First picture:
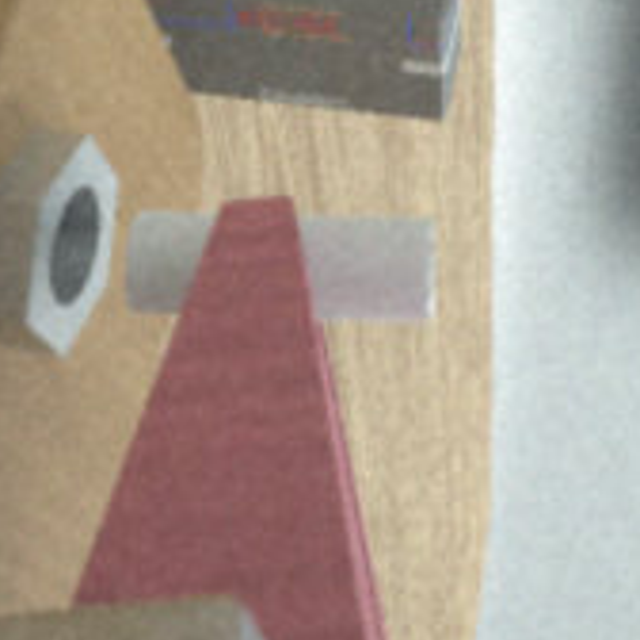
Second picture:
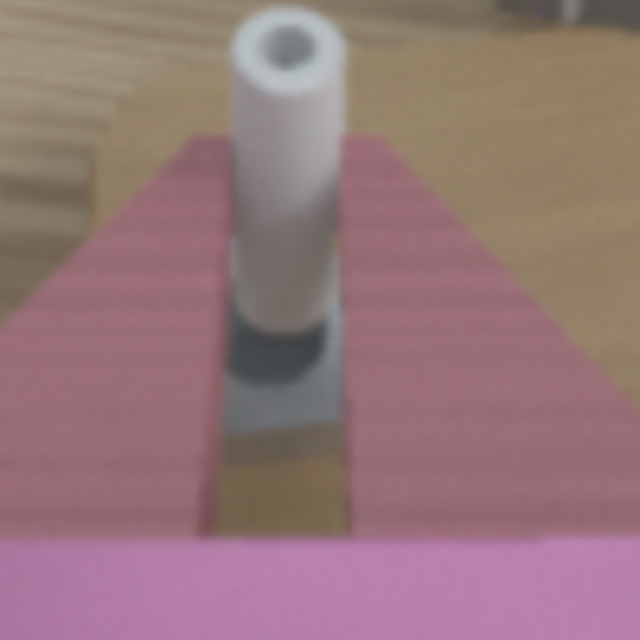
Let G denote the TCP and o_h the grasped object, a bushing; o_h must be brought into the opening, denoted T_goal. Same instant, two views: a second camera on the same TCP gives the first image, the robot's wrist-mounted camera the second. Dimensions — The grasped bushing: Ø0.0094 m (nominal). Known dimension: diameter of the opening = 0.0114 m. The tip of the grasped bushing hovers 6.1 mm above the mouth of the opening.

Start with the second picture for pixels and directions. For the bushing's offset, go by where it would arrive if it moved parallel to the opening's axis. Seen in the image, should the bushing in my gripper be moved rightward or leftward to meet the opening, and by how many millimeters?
Leftward, 1.5 mm
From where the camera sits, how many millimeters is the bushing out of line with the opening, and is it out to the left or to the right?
1.5 mm, to the right
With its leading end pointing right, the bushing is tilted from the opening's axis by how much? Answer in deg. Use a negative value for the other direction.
-1
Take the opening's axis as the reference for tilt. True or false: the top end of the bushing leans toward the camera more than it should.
False
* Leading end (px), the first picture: (138, 261)
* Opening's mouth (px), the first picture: (76, 245)
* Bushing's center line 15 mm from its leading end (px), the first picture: (293, 265)
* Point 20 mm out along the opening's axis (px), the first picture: (276, 274)
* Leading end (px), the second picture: (284, 286)
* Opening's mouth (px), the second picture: (269, 324)
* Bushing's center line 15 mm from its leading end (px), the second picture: (285, 164)
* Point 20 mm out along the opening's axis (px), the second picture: (265, 190)
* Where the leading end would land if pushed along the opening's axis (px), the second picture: (285, 324)
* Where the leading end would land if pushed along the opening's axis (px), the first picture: (80, 253)
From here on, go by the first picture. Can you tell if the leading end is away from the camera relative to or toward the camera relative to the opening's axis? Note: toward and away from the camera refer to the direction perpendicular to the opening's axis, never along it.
Away
